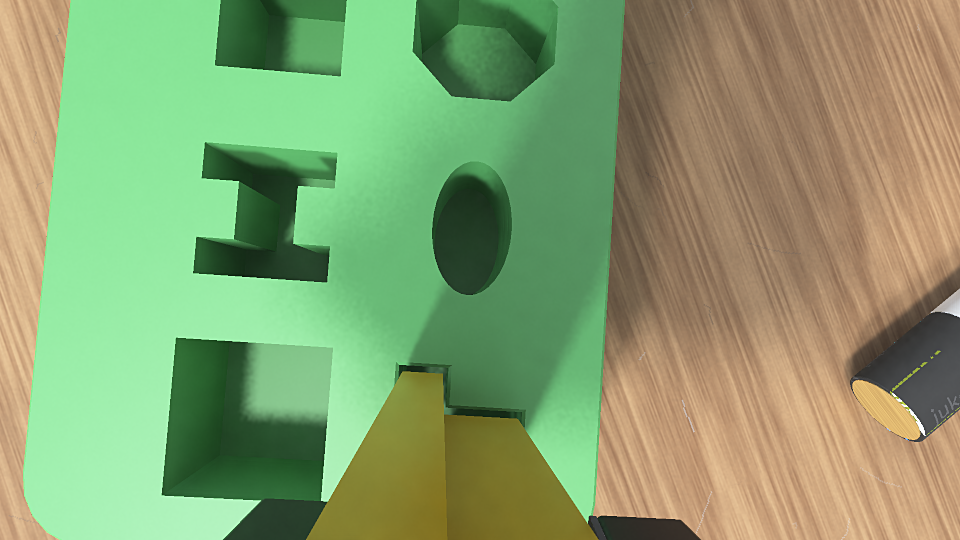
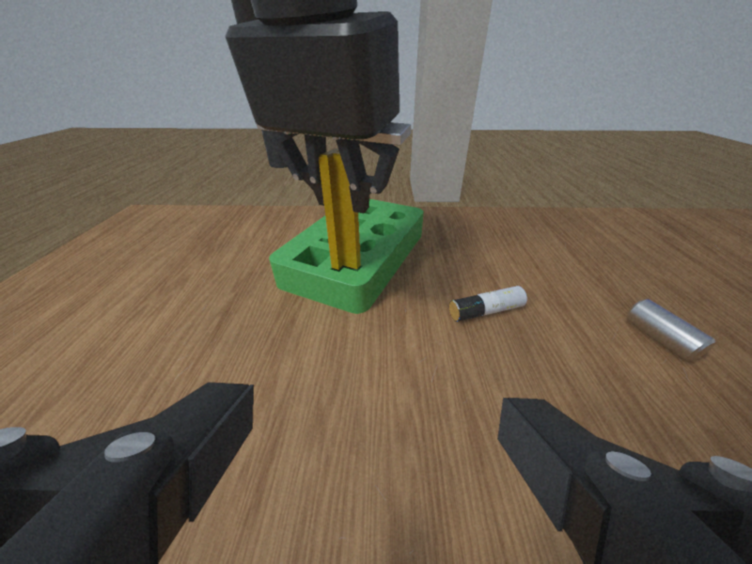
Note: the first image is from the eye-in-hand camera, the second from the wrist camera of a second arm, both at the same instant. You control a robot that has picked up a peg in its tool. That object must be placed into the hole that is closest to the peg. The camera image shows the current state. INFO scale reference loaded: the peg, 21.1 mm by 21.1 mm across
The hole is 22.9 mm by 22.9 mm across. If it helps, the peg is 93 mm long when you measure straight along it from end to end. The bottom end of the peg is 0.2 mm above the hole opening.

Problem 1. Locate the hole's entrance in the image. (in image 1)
(457, 432)
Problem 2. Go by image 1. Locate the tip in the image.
(457, 433)
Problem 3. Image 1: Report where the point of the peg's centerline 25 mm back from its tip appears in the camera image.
(462, 468)
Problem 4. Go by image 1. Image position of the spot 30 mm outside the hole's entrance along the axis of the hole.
(462, 479)
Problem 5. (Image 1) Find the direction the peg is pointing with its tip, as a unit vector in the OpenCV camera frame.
[-0.06, 0.05, 1.00]
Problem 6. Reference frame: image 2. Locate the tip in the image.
(348, 265)
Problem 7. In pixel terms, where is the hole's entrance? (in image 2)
(348, 265)
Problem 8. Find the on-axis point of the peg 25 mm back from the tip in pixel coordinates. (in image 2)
(346, 240)
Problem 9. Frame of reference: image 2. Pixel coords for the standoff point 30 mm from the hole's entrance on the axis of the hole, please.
(345, 235)
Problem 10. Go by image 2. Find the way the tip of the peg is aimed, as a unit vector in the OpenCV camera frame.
[-0.01, 0.79, 0.61]
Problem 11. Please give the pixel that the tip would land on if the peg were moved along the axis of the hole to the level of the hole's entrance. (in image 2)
(348, 265)
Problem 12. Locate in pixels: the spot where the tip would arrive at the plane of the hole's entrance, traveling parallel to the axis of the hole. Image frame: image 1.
(457, 432)
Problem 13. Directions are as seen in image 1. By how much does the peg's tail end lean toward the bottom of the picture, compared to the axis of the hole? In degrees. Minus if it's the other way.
0
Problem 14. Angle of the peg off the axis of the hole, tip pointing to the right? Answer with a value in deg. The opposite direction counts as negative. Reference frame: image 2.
0
